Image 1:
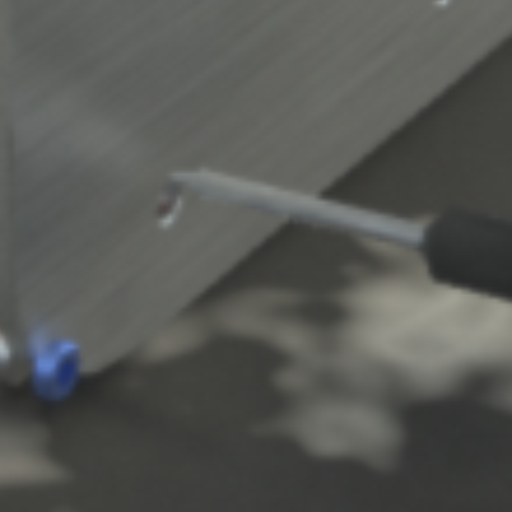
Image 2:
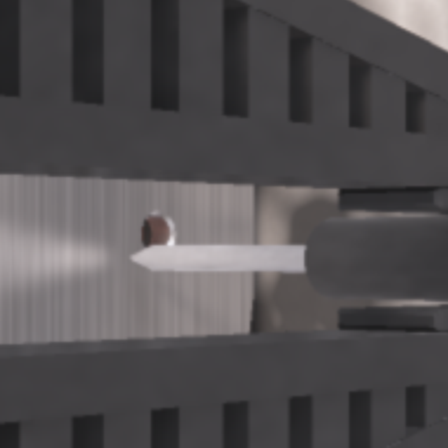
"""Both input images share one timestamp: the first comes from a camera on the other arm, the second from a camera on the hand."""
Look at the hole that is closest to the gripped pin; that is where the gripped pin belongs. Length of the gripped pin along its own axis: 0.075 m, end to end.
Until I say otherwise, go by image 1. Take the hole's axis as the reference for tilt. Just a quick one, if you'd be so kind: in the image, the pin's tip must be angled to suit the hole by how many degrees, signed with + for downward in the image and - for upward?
-3.7°
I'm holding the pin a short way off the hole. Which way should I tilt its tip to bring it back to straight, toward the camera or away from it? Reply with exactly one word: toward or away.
toward
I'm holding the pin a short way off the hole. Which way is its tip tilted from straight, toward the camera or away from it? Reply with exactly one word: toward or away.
away
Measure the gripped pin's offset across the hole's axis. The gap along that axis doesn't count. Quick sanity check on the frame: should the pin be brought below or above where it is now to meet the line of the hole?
Below
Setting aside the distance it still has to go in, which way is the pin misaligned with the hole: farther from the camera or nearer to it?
Nearer
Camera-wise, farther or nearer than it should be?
Nearer
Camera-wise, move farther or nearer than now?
Farther
